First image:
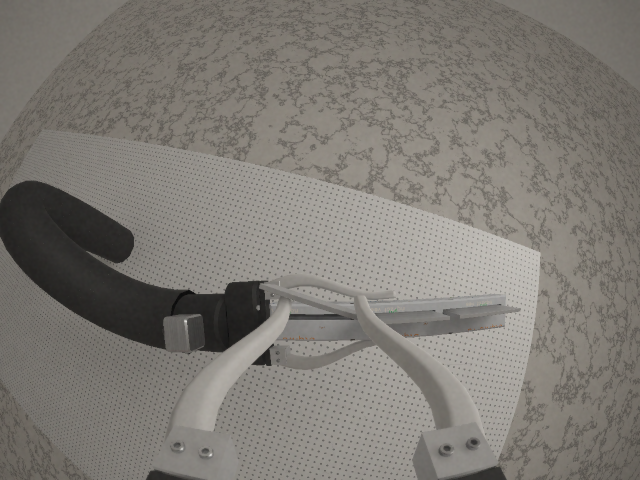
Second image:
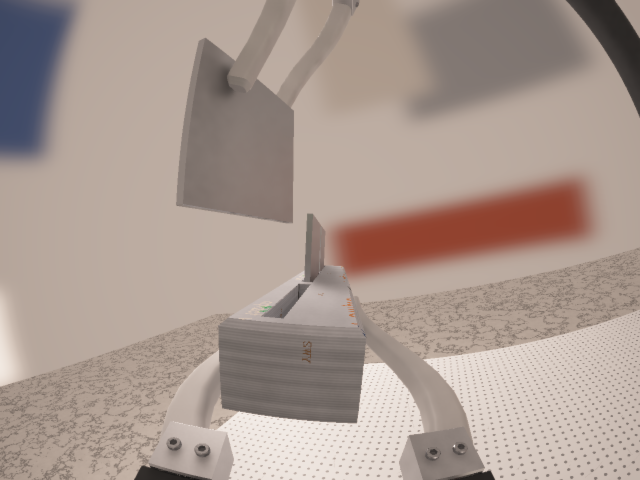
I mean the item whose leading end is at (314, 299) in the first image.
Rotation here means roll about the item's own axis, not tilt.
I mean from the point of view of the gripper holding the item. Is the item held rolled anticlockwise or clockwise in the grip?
clockwise
